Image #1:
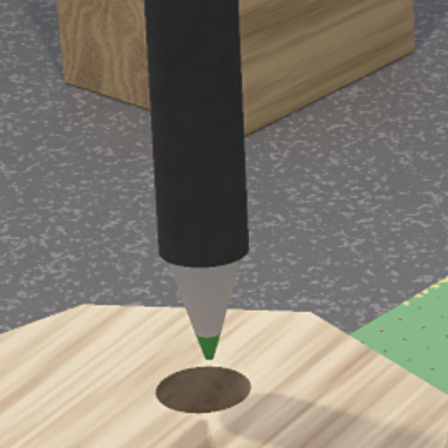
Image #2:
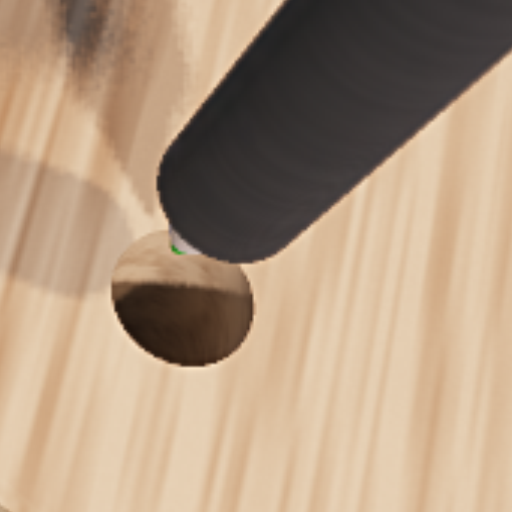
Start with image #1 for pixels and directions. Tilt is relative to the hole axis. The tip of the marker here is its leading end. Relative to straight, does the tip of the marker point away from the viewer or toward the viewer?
toward
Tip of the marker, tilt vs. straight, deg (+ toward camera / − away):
4.4°
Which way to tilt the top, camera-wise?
Toward the camera.
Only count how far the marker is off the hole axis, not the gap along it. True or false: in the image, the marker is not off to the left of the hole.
True
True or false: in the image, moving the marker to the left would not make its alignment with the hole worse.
True
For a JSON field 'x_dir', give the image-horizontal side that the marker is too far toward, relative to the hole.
right
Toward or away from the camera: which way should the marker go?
Away from the camera
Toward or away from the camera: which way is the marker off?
Toward the camera
